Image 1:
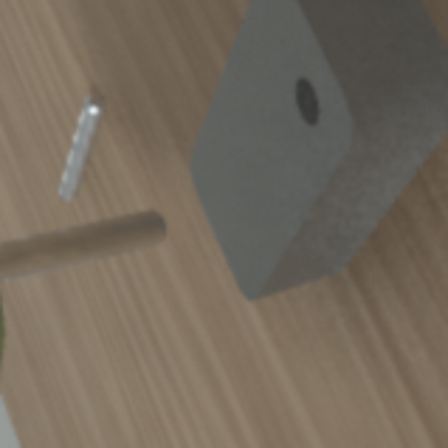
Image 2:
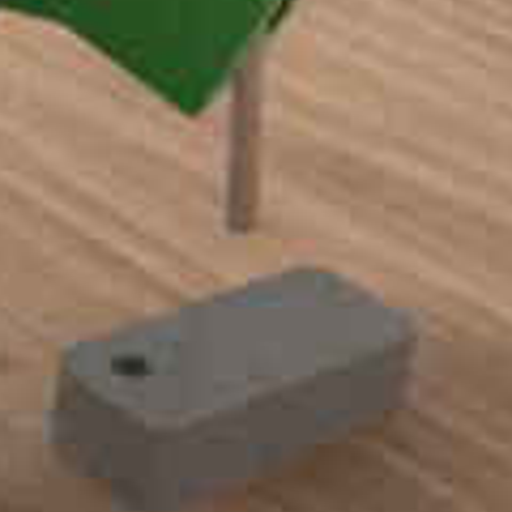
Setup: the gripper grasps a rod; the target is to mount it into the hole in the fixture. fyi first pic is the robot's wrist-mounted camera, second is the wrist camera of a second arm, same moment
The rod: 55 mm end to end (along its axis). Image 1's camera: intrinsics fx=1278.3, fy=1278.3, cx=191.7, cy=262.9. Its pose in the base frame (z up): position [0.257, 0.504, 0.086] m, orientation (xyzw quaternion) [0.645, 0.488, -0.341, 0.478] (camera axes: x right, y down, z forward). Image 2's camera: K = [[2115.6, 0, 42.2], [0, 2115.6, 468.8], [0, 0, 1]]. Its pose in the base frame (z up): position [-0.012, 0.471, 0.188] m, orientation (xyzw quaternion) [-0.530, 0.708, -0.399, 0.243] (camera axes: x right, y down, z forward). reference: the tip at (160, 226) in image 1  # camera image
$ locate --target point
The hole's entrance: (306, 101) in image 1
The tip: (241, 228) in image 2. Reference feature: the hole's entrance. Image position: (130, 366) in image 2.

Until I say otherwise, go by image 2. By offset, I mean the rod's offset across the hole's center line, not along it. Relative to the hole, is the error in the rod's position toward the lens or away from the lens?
Away from the lens
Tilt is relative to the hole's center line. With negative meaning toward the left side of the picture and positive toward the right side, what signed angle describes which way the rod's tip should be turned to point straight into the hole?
-6°
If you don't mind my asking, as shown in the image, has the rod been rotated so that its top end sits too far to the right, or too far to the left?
Its top end sits 6° too far to the left.
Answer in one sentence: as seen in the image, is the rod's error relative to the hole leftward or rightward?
Its error is rightward.
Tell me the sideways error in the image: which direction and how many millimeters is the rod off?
Right, 14 mm
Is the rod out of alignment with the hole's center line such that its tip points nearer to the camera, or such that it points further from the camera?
further
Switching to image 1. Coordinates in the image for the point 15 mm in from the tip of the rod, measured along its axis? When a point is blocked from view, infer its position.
(61, 248)
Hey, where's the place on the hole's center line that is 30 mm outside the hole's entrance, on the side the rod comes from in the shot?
(87, 162)
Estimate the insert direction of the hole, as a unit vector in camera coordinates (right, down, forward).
[0.91, -0.28, 0.31]
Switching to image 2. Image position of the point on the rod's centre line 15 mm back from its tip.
(244, 147)
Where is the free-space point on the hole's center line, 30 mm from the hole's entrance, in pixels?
(151, 194)
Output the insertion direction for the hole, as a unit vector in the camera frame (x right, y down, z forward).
[-0.08, 0.82, 0.56]
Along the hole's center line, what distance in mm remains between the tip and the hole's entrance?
17 mm
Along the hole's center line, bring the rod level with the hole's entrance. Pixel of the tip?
(227, 322)
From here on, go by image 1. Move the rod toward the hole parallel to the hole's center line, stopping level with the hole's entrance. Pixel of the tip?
(270, 193)
